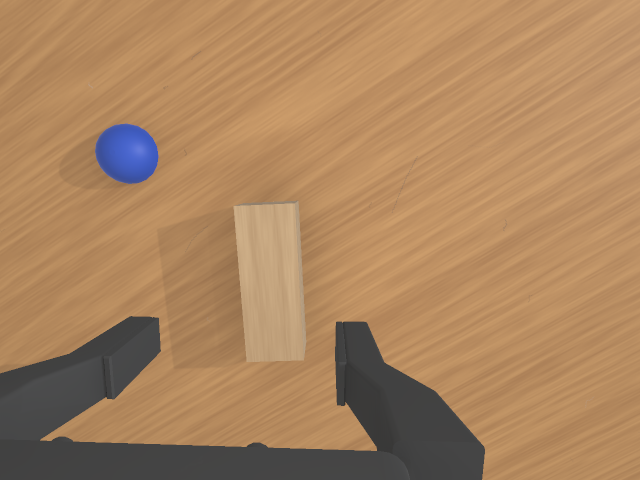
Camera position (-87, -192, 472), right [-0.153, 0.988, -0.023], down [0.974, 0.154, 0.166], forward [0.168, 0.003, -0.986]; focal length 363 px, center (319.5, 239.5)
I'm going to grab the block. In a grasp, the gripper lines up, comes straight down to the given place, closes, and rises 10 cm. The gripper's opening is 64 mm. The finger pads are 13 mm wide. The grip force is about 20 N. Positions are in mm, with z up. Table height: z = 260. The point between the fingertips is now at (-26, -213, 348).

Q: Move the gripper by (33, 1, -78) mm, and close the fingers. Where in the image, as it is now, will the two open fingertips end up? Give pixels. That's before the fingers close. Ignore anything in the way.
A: (218, 331) and (325, 333)

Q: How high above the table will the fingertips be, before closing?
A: 10 mm

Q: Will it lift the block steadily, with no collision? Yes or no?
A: Yes

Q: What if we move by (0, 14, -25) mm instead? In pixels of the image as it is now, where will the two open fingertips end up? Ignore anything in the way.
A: (218, 315) and (366, 318)

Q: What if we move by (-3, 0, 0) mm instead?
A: (161, 327) and (336, 331)
